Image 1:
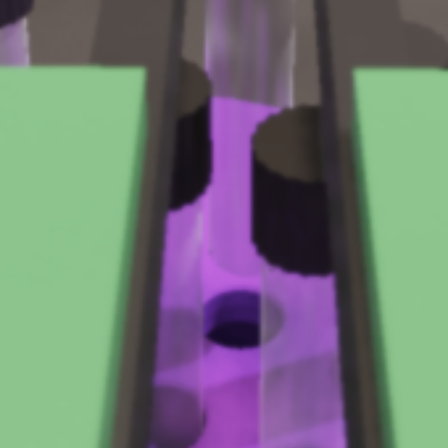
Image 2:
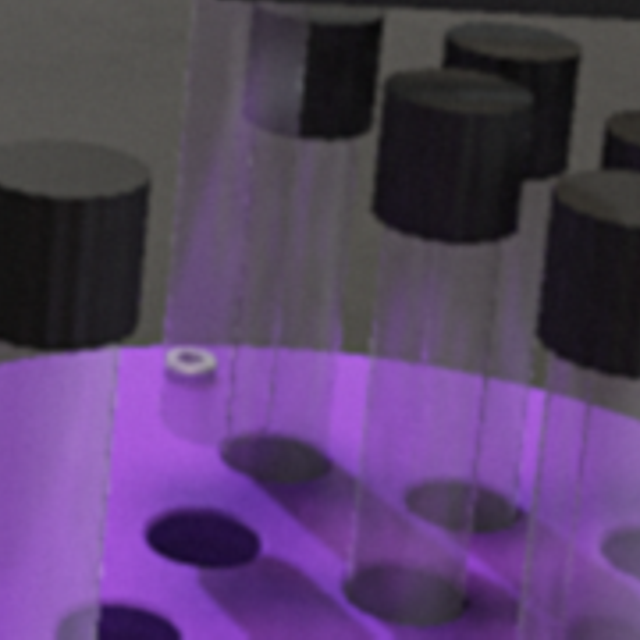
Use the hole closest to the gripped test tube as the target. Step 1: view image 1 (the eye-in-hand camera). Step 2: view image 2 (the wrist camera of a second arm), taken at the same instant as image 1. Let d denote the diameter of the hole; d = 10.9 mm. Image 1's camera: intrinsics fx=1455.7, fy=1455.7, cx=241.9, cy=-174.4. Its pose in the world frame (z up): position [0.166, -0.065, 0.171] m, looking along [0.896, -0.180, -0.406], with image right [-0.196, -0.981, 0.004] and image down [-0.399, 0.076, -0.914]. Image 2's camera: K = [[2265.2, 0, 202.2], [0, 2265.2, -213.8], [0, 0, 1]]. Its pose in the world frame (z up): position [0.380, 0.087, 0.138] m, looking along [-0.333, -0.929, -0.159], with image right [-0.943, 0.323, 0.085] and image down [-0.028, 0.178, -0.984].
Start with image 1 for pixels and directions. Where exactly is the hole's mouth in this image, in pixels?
[240, 316]

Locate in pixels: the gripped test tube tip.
[248, 251]

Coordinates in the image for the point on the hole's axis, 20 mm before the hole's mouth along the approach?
[240, 189]

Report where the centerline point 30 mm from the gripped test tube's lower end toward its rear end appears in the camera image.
[249, 47]

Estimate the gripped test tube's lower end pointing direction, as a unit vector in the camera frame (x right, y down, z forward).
[0.00, 0.91, 0.41]

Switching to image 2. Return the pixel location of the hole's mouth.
[204, 536]

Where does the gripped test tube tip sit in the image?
[213, 424]

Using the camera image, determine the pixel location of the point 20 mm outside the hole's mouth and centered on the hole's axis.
[223, 330]

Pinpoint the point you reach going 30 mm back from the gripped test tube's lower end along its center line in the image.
[242, 109]

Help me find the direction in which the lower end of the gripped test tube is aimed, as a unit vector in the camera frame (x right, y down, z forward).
[-0.08, 0.98, 0.16]

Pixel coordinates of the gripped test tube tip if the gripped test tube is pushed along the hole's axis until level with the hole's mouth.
[203, 531]

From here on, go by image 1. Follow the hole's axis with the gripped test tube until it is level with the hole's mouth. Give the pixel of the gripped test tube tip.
[247, 316]

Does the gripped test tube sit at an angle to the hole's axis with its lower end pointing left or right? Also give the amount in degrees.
0 degrees

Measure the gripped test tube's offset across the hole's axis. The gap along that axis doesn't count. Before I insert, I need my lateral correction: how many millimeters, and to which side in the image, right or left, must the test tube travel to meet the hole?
1.0 mm, left

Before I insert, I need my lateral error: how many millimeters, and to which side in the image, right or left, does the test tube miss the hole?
1.0 mm, right

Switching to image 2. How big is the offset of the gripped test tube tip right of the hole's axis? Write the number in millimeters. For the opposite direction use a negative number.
-0.1
